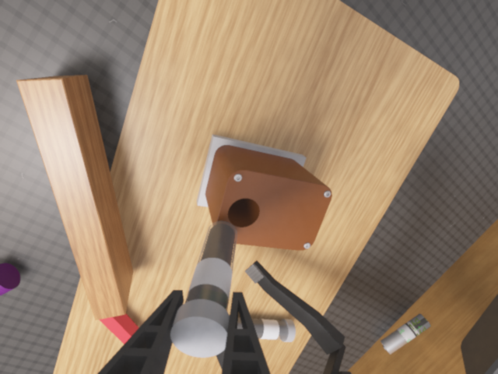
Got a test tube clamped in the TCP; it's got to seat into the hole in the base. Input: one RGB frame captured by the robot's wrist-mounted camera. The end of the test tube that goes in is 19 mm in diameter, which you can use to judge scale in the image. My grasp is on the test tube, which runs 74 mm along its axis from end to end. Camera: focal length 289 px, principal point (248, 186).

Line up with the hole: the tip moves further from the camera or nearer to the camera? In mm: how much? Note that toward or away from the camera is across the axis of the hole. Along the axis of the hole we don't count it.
4.5 mm nearer
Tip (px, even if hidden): (222, 233)
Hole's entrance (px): (243, 213)
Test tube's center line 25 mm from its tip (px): (216, 258)
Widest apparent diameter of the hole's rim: 33 px
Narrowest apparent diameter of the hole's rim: 28 px
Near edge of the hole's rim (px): (239, 199)
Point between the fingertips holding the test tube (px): (208, 296)
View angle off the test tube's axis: 34 deg
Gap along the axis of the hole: 5.8 mm
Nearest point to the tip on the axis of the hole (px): (246, 217)
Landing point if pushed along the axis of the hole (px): (221, 228)
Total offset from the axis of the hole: 17.7 mm
